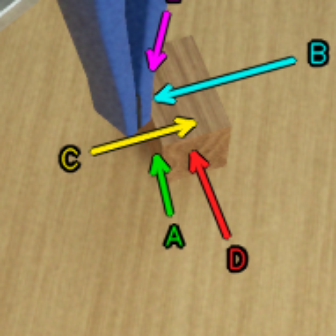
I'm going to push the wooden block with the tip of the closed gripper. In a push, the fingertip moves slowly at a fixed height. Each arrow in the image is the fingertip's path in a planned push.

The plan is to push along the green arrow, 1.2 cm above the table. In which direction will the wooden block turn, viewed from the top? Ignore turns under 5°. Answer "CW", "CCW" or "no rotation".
CW
